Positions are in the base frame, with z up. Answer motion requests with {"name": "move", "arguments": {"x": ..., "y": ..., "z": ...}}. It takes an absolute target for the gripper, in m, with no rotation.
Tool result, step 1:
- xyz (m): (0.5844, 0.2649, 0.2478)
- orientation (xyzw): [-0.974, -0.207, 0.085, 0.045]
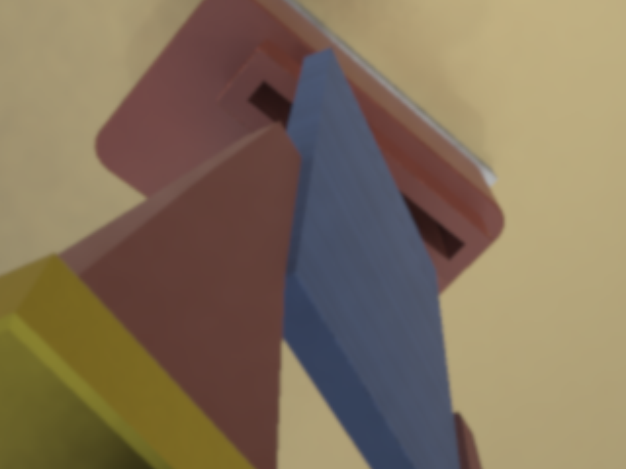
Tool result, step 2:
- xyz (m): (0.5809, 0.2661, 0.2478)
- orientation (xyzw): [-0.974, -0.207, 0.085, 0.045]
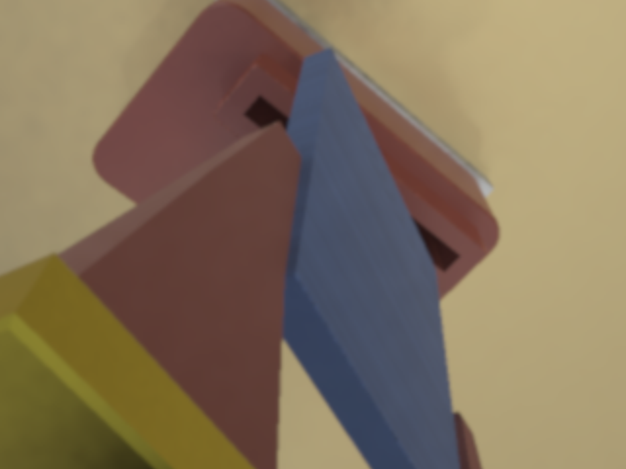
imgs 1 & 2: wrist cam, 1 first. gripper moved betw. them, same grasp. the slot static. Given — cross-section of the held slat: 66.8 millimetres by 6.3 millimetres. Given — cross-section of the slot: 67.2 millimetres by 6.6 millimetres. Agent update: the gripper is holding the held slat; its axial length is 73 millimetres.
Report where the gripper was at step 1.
(0.5844, 0.2649, 0.2478)
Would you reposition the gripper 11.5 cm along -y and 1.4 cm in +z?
{"name": "move", "arguments": {"x": 0.5809, "y": 0.1511, "z": 0.2618}}
